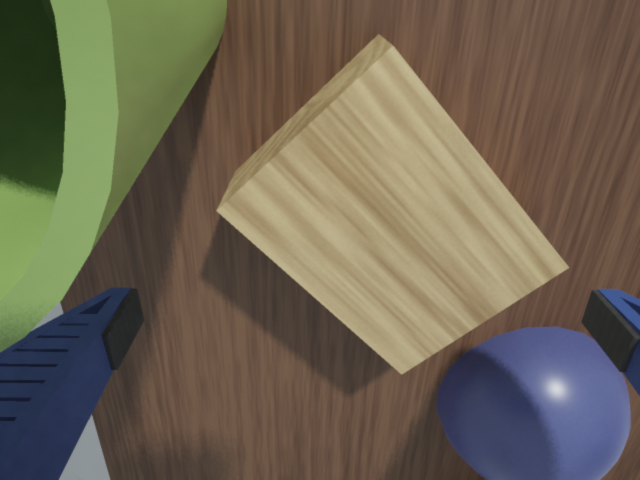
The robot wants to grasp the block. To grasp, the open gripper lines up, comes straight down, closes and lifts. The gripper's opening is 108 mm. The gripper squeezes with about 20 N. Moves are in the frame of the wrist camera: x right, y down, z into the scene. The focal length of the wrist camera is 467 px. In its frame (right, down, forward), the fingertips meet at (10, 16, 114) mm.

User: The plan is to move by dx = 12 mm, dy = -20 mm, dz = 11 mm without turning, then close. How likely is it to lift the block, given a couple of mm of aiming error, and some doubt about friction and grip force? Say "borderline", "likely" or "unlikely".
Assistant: likely

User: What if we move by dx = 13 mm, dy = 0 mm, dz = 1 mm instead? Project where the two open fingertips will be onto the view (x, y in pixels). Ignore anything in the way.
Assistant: (194, 303) and (636, 305)
